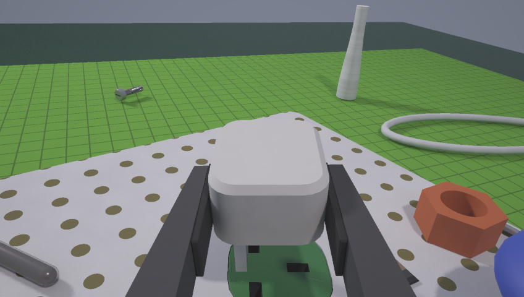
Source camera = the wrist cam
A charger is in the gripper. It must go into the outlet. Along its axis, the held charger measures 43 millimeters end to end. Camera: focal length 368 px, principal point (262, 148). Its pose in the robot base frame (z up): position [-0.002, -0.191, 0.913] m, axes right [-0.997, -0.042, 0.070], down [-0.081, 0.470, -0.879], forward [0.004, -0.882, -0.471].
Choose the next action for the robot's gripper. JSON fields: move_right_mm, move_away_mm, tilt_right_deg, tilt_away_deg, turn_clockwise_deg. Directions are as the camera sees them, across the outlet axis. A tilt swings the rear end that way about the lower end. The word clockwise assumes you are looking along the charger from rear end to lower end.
{"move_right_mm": 5.2, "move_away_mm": -1.3, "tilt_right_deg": 4, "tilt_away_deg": 6, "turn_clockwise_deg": -3}
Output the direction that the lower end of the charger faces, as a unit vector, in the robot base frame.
[-0.08, -0.10, -0.99]
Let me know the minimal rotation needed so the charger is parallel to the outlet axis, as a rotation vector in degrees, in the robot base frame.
[6, -4, 0]
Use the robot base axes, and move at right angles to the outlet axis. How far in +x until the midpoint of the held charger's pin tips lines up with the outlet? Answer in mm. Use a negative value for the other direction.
-5
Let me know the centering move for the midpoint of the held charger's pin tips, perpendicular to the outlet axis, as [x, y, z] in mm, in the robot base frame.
[-5.1, 1.7, 0.0]
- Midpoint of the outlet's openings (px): (278, 267)
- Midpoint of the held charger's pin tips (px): (268, 241)
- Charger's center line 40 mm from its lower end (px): (268, 154)
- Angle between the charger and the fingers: 87°
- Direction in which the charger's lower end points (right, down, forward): [0.01, 0.83, 0.56]
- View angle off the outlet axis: 44°
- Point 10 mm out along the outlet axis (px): (281, 248)
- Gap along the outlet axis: 11 mm
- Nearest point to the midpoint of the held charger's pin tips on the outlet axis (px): (281, 245)
